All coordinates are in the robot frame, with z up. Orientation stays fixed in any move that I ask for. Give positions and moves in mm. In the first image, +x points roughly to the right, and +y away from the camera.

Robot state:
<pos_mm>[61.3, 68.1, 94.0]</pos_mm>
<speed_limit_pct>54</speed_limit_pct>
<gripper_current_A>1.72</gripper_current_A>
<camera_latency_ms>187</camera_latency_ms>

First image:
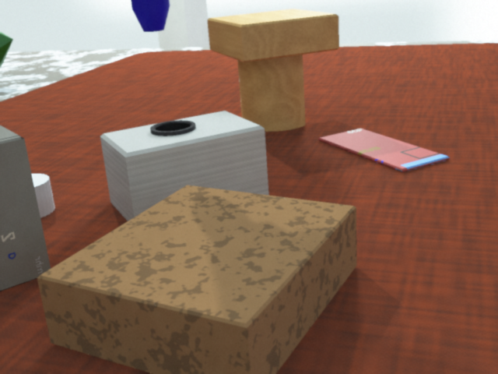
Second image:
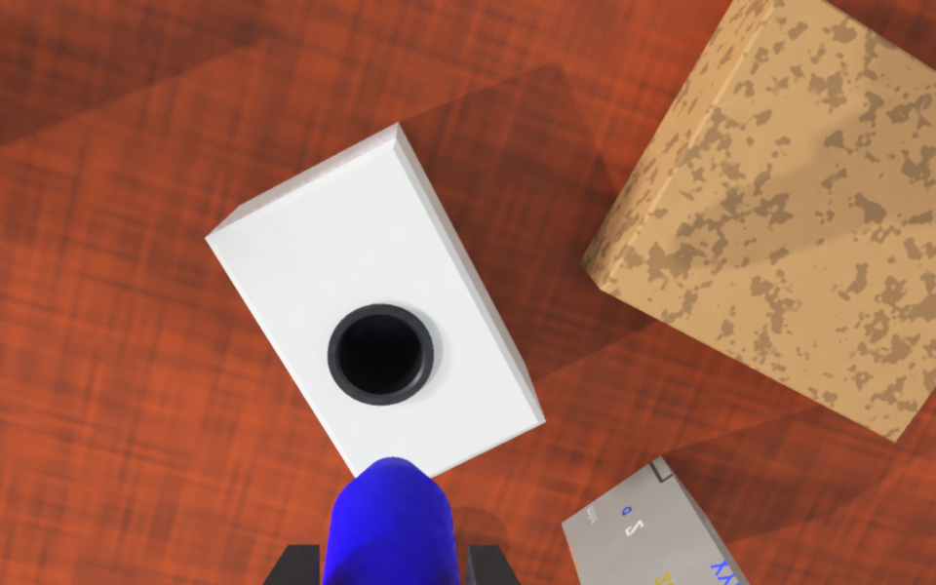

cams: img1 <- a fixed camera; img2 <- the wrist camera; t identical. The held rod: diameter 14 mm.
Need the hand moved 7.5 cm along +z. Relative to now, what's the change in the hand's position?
[0.0, 0.0, 75.0]
